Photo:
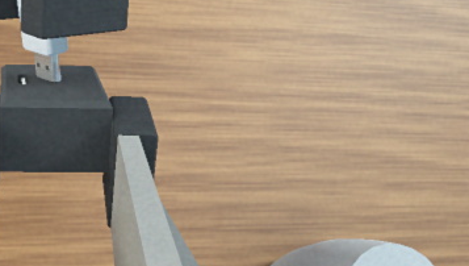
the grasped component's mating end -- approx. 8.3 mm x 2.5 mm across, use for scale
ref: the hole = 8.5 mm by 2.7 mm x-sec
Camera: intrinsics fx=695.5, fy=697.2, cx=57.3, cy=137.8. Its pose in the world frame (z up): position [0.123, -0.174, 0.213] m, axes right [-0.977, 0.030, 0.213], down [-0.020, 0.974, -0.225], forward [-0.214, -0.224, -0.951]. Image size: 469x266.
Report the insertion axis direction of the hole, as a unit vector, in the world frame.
[-0.06, 0.83, -0.55]
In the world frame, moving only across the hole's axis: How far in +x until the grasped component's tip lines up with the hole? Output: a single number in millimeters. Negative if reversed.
5.6
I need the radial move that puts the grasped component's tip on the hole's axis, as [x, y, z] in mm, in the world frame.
[5.6, -0.7, -1.6]
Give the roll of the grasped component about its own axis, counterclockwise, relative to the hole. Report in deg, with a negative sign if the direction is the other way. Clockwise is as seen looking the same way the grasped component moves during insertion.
31
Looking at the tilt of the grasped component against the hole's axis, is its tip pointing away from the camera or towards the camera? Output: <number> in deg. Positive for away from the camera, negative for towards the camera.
2
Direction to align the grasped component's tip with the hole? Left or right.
left
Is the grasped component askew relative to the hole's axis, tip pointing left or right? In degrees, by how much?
8 degrees right
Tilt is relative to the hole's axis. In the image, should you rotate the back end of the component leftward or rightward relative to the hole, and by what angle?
Rightward, 8°
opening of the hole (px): [23, 78]
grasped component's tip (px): [48, 78]
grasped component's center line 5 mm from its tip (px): [46, 58]
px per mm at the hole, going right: 4.3
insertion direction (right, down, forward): [-0.03, 0.94, 0.35]
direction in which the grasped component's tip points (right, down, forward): [0.10, 0.92, 0.38]
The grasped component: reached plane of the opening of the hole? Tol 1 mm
yes
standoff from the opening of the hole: 0.4 mm
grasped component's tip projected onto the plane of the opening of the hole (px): [48, 80]
